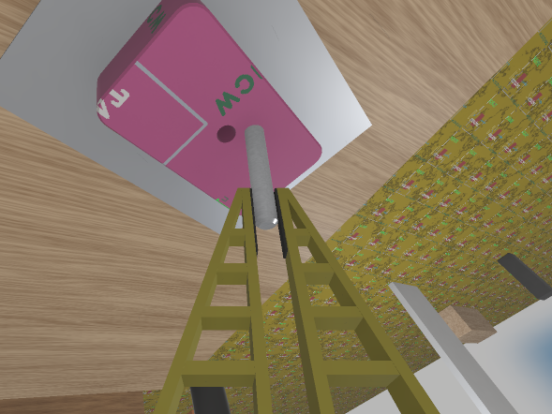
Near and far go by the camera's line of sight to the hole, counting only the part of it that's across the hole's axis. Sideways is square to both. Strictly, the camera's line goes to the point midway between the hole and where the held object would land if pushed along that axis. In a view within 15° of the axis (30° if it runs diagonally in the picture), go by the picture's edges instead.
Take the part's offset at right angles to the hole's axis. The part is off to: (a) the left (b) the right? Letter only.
b
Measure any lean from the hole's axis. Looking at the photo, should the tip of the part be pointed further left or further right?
It should be pointed further left.
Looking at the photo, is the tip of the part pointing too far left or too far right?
It's pointing too far right.
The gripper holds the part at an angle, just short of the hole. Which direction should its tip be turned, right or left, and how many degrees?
Left, 17 degrees
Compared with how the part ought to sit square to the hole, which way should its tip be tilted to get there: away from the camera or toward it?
Away from the camera
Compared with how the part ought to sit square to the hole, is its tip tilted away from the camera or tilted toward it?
Toward it
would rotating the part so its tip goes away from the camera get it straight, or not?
yes
